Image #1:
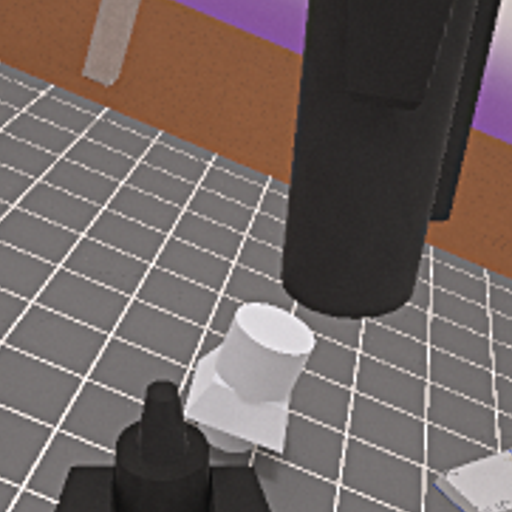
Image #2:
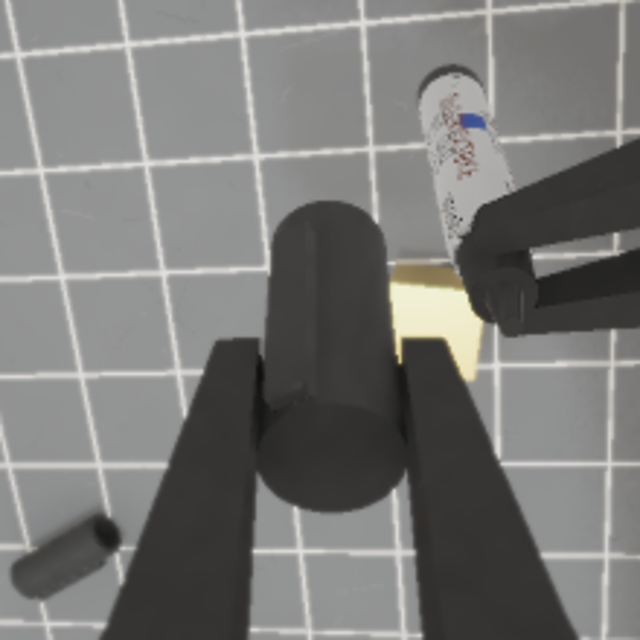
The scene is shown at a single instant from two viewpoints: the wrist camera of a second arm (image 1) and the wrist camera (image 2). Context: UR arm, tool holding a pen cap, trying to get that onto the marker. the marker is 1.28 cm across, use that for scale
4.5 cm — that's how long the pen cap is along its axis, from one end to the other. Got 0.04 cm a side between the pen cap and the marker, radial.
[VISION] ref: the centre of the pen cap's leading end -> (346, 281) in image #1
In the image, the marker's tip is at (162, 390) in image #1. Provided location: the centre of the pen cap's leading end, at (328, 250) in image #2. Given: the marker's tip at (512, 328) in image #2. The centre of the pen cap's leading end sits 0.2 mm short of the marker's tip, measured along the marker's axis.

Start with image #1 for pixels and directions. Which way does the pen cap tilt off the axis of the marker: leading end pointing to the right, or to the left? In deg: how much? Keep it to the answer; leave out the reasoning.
0 degrees

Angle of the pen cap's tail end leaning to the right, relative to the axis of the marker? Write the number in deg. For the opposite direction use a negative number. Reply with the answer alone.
0

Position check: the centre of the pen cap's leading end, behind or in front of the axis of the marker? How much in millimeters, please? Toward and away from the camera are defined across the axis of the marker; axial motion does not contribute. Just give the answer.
Behind, 25 mm
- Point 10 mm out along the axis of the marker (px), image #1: (163, 319)
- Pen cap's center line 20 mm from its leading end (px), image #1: (370, 135)
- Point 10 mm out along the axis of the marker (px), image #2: (522, 367)
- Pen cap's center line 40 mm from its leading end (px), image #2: (331, 429)
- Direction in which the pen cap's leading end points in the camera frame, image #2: [0.01, -0.63, 0.77]
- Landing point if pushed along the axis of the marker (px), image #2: (328, 250)
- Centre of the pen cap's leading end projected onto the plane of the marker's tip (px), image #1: (346, 283)
